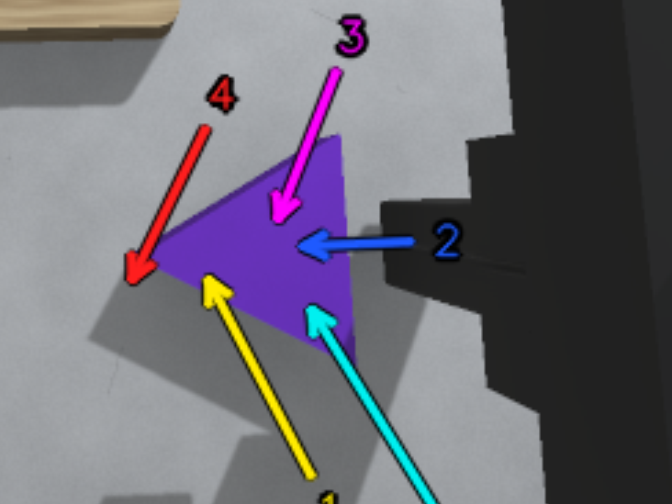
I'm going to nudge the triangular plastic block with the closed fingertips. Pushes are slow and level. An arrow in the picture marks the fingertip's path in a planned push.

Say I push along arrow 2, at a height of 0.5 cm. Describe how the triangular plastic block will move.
It slides along with almost no turn.
